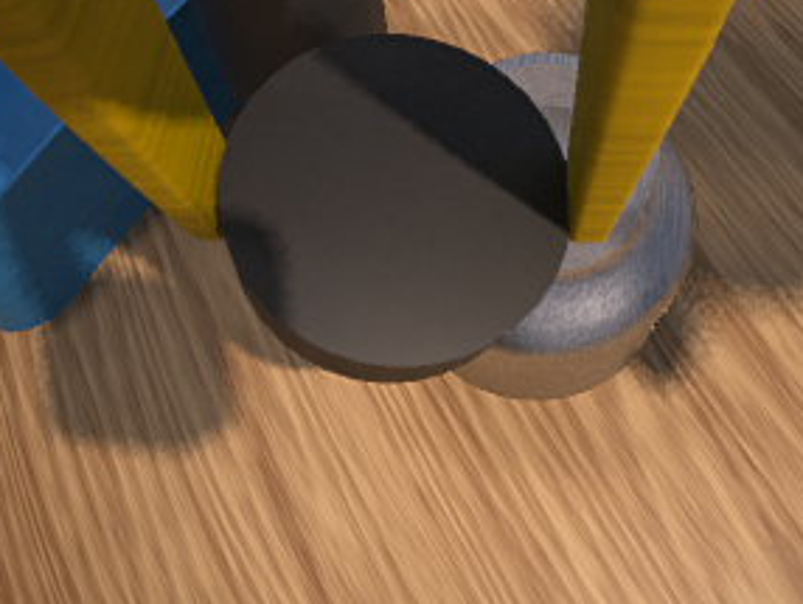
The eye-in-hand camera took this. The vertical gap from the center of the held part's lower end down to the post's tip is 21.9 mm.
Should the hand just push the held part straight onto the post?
Not yet. Swing the held part's back end 14 deg left and 6 deg away from the camera, pivoting on its lower end. Shift the held part 32.7 mm right and 30.1 mm away from the camera. Then slide it straight on.
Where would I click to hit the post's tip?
[549, 137]
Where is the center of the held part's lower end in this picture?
[387, 226]
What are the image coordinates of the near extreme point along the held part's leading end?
[387, 383]
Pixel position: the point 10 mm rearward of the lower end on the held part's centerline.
[393, 206]
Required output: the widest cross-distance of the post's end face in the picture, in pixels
215 px
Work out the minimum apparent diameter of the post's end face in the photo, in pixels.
181 px
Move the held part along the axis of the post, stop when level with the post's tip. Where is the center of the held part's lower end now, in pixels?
[402, 272]
